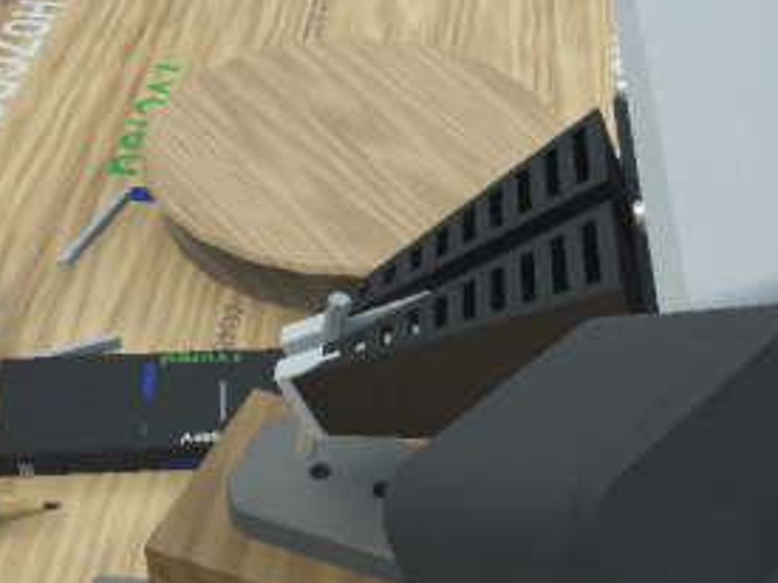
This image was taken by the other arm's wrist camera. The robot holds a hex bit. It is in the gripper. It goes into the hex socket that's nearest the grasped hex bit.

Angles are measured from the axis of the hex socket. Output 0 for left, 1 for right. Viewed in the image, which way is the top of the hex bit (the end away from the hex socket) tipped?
1

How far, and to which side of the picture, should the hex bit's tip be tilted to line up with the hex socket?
11.2° to the right

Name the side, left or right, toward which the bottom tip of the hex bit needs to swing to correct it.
right

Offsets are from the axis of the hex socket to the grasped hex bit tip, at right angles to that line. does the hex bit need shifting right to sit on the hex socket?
yes

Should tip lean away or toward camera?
away

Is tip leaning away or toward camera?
toward

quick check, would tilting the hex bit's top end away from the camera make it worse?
yes

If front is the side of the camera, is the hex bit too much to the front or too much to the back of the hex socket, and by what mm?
Too much to the front, 1.3 mm.
